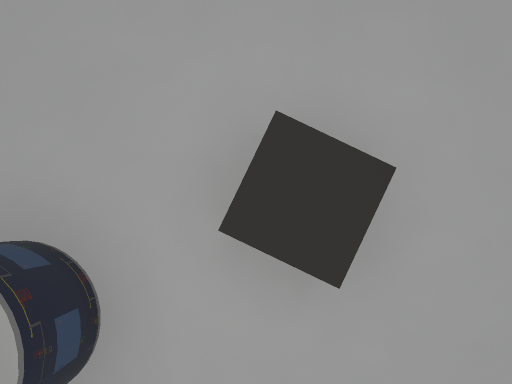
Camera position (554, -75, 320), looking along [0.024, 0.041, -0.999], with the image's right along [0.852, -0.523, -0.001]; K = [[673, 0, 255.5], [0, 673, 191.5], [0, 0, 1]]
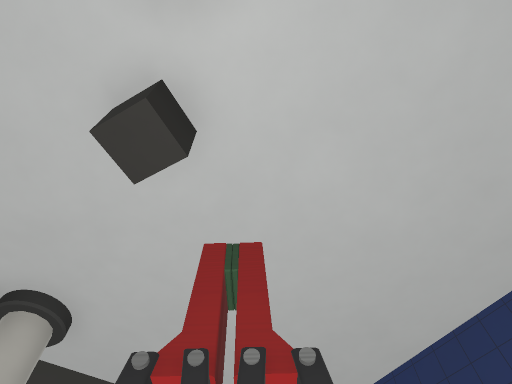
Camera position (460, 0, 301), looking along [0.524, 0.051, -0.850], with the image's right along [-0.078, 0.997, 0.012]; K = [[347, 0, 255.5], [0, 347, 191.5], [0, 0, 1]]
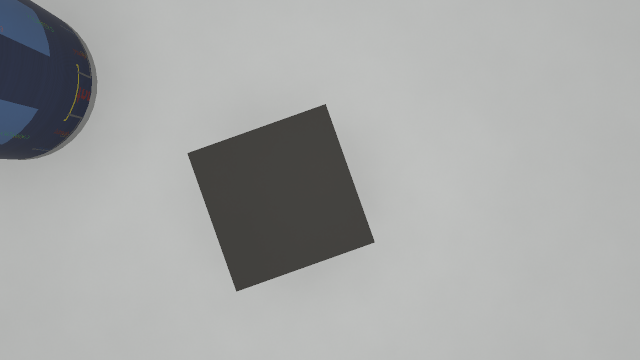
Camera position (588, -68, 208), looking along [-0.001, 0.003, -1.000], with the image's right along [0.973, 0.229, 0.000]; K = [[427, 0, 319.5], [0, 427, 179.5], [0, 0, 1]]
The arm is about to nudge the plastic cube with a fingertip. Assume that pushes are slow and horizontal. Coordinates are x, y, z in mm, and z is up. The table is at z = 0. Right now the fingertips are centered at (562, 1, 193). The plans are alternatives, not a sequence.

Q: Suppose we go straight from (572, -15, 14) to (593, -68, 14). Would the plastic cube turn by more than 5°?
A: Yes.

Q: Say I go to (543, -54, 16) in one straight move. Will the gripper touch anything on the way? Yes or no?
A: Yes

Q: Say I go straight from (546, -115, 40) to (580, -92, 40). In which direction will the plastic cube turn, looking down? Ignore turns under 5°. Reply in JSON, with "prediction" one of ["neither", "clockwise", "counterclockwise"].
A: {"prediction": "counterclockwise"}

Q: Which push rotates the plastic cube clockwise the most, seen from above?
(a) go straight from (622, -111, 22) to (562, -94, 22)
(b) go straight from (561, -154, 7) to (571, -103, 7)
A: (a)

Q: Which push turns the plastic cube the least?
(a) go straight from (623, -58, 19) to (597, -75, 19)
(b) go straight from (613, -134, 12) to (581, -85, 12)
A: (b)
